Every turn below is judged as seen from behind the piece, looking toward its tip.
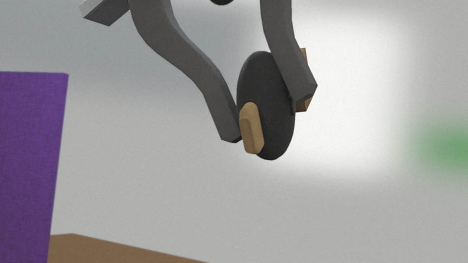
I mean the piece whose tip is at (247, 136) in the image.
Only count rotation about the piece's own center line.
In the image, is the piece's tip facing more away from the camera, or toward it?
Toward

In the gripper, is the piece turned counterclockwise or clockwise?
Counterclockwise

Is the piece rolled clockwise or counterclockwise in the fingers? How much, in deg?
Counterclockwise, 26 degrees
